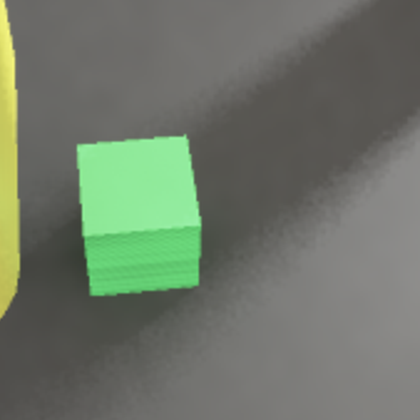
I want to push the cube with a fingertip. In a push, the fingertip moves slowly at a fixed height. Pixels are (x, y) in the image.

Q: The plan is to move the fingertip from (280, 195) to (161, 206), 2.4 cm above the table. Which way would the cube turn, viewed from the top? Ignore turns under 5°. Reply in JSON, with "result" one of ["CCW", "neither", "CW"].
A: {"result": "neither"}
